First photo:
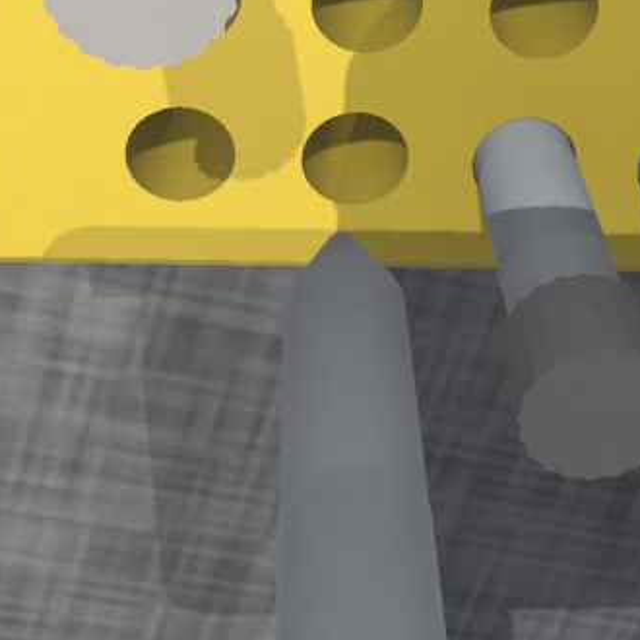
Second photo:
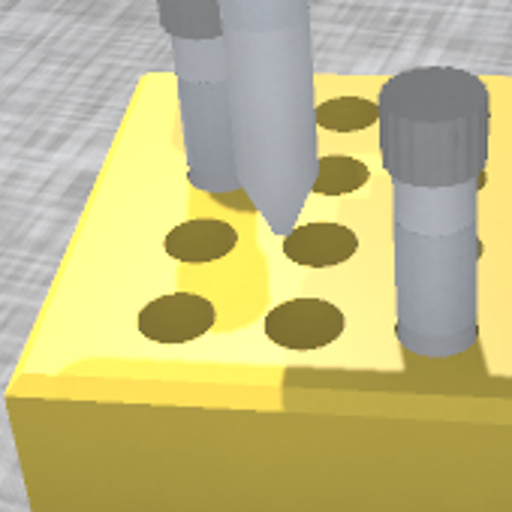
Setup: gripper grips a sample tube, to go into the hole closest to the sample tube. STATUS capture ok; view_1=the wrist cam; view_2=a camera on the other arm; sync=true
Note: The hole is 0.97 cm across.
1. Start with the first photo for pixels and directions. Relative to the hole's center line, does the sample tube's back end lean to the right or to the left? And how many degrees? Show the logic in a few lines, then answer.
Tip at [341, 244]
30 mm back along its center line: [356, 546]
If it were straight, that would be at [354, 547]
The difference has a component of 1.9 px to the right
At about 16.99 px/mm, that's 1.9 / 16.99 = 0.1 mm
Its back end leans asin(0.1 / 30) = 0° that way
Answer: 0 degrees

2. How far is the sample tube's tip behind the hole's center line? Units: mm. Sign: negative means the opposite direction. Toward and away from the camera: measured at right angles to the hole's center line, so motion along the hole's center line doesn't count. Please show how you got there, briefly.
The first photo: tip at [341, 244], hole at [355, 159]
The second photo: tip at [282, 230], hole at [304, 323]
Let g be the gap along the axis, d the offset away from the first photo's camera, and s the offset to the right in the first photo
s ≈ -1.6 mm
In the first photo it looks 6.6 mm out along the axis: 0.53 g + 0.85 d + 0.01 s = 6.6
In the second photo it looks 10.7 mm out along the axis: 0.77 g - 0.64 d - 0.05 s = 10.7
Solving: g = 13.3 mm, d = -0.5 mm
Answer: -0.5

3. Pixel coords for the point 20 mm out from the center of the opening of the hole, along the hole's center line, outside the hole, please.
[364, 299]

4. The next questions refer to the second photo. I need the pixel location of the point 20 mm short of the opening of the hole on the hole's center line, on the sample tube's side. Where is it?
[293, 185]

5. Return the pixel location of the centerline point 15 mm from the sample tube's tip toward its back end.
[273, 120]

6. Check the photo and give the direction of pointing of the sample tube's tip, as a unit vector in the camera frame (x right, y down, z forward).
[0.09, 0.82, 0.56]

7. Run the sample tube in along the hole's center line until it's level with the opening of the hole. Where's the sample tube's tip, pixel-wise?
[290, 321]

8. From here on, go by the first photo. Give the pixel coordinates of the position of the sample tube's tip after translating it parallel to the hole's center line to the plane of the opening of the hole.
[337, 155]
